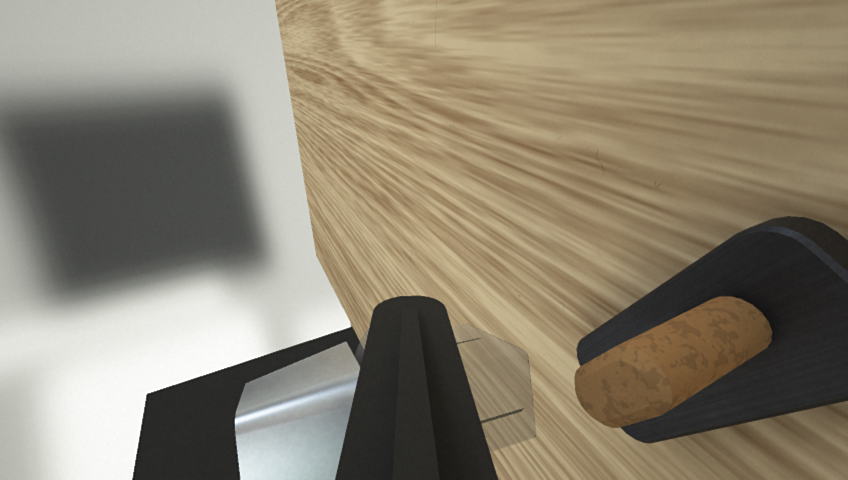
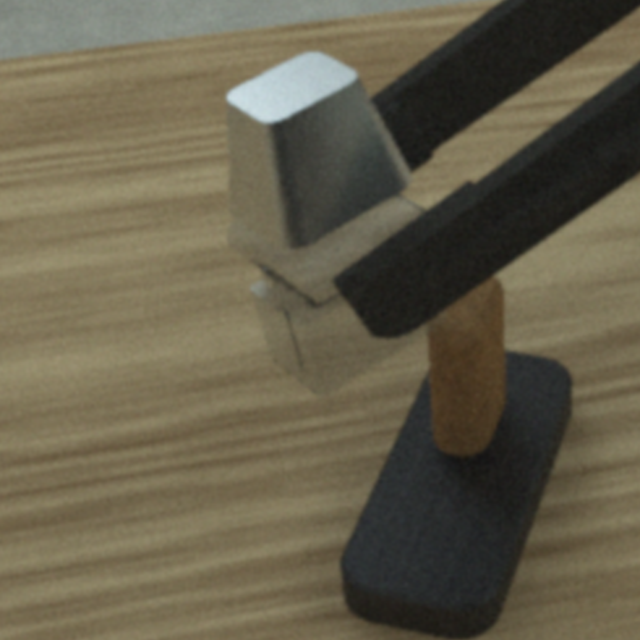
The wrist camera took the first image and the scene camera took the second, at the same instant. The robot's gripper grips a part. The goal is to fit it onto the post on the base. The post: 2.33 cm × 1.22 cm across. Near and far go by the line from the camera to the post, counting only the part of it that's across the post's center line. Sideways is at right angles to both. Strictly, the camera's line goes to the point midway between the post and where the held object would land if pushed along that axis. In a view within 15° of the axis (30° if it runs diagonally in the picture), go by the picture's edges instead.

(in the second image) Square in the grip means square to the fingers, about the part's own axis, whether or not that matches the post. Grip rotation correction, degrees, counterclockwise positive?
-14°
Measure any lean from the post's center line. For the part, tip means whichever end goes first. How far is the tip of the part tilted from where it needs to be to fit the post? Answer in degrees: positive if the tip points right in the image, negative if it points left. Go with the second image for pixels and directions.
+8°
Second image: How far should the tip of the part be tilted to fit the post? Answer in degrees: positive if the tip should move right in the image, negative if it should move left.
-8°
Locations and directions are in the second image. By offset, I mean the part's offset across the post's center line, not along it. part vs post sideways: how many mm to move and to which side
21 mm, right
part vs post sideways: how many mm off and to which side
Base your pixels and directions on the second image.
21 mm, left
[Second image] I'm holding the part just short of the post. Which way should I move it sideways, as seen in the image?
Right.
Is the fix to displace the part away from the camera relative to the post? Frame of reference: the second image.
Yes
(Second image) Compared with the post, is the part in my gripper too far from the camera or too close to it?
It's too close to the camera.
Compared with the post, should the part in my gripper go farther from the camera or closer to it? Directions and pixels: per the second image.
It should go farther from the camera.
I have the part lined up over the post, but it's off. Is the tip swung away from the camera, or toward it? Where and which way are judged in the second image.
Toward the camera.
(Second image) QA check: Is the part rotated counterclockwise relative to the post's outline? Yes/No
No
